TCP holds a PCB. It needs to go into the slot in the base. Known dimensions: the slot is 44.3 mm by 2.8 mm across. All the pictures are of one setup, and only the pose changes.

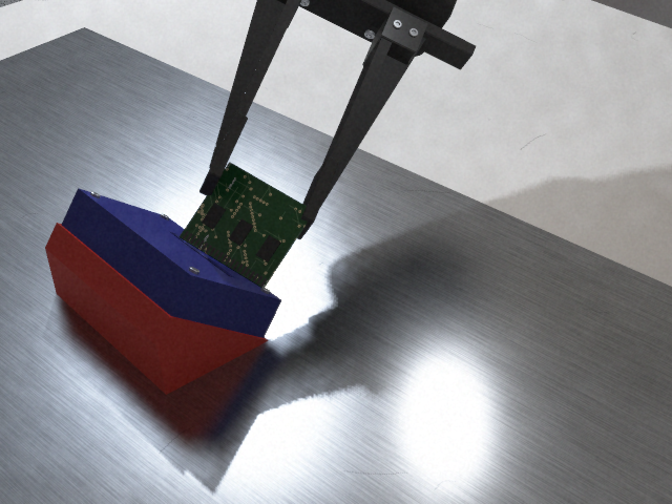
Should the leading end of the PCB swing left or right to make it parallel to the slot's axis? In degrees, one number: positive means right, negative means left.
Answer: +8
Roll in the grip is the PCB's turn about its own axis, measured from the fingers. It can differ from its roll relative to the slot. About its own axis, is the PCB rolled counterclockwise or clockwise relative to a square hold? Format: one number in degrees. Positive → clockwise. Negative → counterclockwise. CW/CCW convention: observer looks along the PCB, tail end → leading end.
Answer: +24
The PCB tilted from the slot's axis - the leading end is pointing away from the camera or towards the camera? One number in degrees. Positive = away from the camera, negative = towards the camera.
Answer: -15
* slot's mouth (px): (201, 254)
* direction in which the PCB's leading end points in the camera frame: [-0.54, 0.83, -0.14]

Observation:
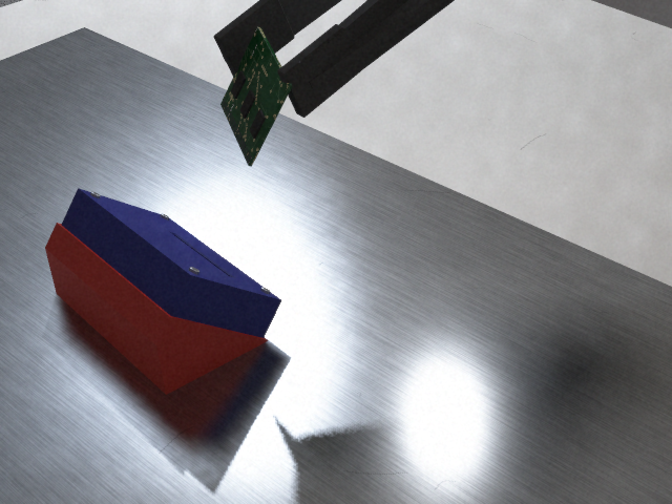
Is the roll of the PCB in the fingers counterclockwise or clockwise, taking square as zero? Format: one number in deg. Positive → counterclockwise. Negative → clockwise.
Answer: -14
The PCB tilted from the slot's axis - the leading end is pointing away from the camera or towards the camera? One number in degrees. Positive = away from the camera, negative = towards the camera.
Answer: +22
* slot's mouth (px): (201, 254)
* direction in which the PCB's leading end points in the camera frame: [-0.44, 0.76, 0.48]

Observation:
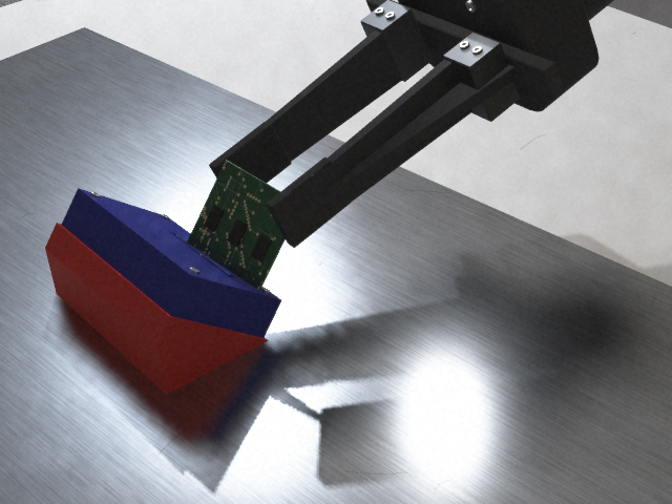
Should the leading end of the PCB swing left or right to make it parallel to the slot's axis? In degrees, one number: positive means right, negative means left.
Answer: 0
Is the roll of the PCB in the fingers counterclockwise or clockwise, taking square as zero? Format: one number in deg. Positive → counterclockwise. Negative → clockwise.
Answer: +16
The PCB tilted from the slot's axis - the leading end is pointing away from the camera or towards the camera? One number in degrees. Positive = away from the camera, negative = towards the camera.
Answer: 0
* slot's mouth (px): (201, 254)
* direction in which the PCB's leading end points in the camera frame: [-0.44, 0.89, 0.13]
